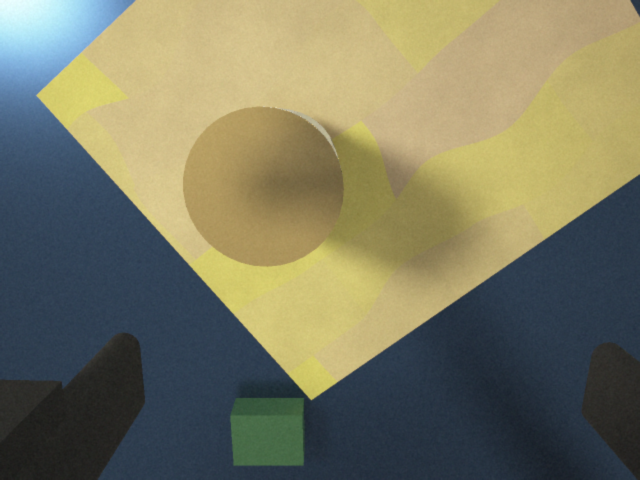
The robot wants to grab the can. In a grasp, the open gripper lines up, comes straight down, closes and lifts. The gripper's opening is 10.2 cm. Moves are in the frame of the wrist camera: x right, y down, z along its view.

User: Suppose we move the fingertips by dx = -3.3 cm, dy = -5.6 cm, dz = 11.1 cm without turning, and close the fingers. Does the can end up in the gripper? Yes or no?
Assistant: Yes
